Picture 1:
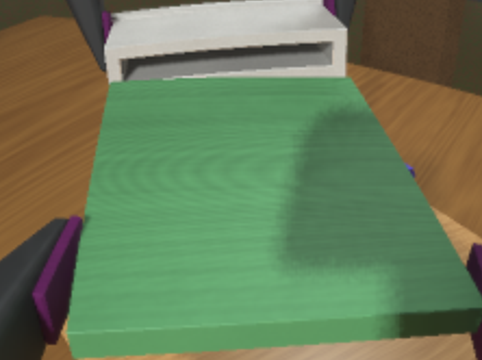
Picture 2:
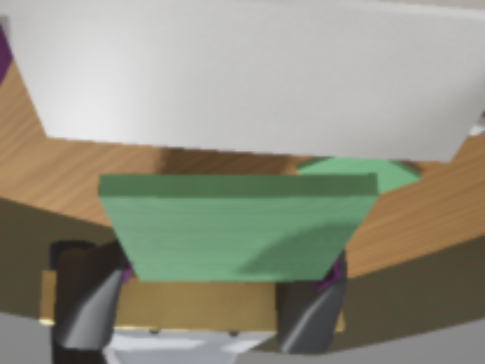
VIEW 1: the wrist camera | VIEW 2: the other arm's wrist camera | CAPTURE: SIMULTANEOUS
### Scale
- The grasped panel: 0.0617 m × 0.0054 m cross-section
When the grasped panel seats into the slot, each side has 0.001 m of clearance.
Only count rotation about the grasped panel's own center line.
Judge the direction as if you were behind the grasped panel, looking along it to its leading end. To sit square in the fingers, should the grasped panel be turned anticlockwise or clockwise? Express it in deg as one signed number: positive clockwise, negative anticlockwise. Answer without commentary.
0
